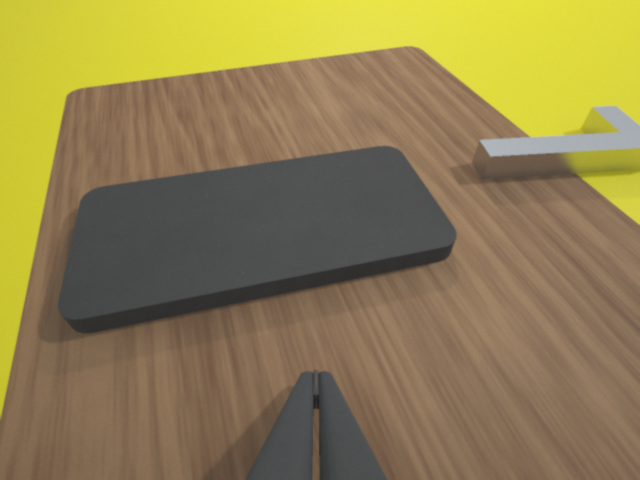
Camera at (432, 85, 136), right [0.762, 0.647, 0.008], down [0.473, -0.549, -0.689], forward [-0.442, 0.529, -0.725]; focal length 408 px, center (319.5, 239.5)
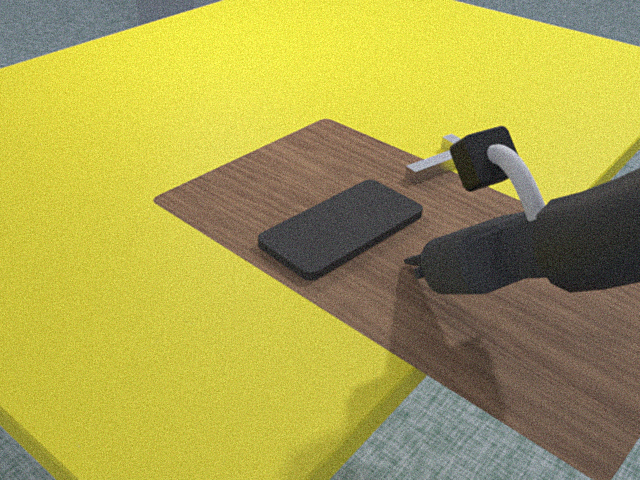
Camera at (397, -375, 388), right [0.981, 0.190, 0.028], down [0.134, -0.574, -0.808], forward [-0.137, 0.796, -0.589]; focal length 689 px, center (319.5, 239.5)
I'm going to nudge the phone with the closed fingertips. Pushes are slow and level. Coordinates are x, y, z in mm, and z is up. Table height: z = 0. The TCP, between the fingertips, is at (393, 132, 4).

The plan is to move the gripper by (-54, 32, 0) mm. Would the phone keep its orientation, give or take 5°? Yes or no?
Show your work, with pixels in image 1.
The push goes from (316, 376) to (270, 245).
In image 1, it goes mostly up.
The center of mass is at (263, 222).
The push's line passes through the center of mass.
Pushing up, through the center of mass, slides it with almost no turn.
Answer: Yes

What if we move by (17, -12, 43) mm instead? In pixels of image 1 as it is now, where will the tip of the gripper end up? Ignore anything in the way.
(338, 379)

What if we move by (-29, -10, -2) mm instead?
(237, 348)

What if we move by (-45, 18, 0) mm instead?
(261, 275)

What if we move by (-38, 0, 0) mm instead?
(240, 314)

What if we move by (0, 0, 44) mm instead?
(316, 299)

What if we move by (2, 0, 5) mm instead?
(321, 374)
